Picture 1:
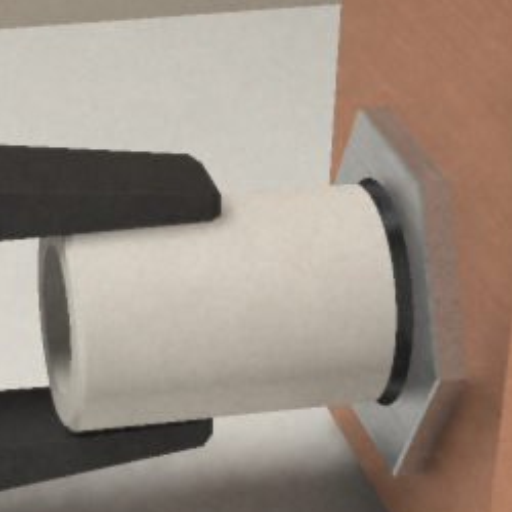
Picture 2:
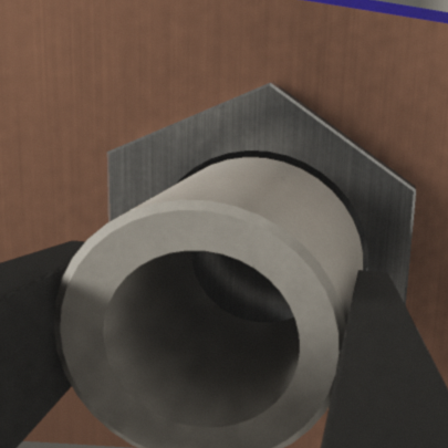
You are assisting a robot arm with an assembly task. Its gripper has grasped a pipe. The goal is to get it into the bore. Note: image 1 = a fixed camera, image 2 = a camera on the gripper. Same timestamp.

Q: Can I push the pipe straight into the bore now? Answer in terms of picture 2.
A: Yes. It's lined up and straight, so slide it straight in.
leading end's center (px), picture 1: [360, 293]
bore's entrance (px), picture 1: [375, 292]
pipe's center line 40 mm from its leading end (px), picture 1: [103, 315]
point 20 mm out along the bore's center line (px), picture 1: [249, 303]
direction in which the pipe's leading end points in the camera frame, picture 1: [0.96, -0.09, 0.25]
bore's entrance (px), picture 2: [263, 255]
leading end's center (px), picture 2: [261, 259]
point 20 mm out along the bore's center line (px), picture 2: [244, 283]
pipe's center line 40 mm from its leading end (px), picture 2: [215, 325]
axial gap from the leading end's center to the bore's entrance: 2 mm
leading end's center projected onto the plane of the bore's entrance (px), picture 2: [263, 256]
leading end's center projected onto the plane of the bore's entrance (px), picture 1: [375, 292]
